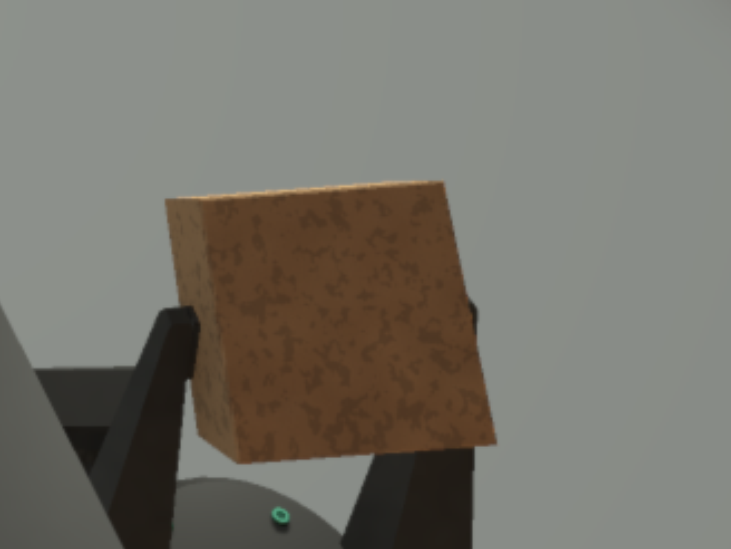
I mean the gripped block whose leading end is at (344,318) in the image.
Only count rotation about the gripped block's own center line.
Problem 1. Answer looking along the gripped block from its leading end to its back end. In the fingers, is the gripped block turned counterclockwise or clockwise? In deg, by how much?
0.0°

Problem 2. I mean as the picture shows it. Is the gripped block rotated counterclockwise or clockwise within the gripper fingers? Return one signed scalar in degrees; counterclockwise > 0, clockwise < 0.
0.0

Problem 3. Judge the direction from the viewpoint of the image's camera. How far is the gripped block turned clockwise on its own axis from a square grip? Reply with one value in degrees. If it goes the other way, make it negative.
0.0
